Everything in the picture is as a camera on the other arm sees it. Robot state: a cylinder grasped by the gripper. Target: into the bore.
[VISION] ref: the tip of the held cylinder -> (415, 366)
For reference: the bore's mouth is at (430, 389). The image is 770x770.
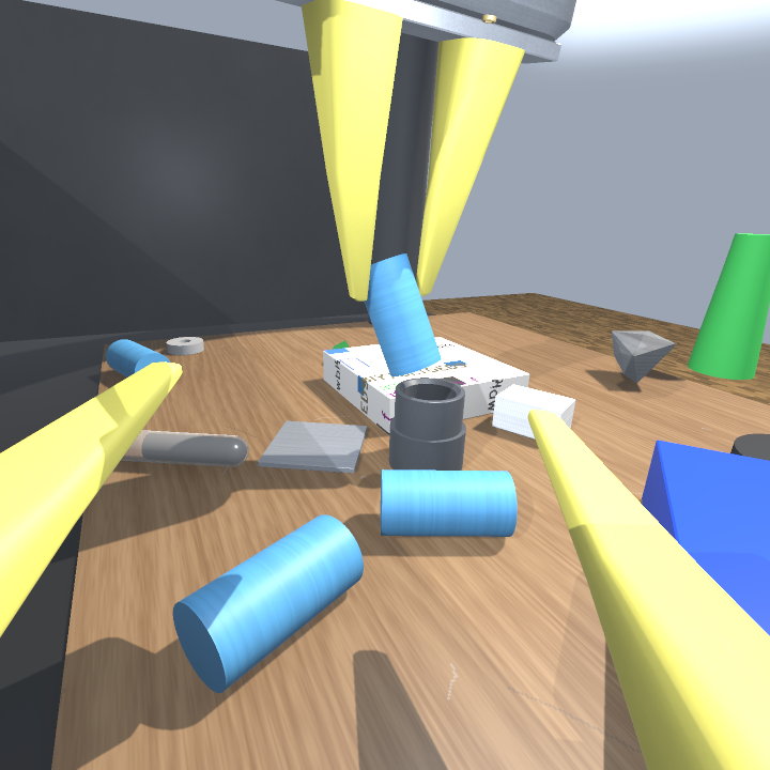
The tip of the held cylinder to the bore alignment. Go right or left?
right
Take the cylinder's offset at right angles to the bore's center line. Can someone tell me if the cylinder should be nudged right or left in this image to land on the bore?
It should be nudged right.
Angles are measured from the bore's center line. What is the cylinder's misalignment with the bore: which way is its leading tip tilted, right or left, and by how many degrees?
Right, 22 degrees
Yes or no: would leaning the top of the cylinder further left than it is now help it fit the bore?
no
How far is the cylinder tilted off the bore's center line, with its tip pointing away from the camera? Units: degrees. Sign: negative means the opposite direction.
-7
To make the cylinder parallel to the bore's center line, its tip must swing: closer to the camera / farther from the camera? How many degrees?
7° farther
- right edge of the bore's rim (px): (456, 390)
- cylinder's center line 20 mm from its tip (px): (401, 326)
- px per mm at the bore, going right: 2.1
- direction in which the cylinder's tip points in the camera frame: [0.33, 0.93, 0.18]
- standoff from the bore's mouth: 11.7 mm
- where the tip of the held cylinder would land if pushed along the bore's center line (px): (414, 390)
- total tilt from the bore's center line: 23°
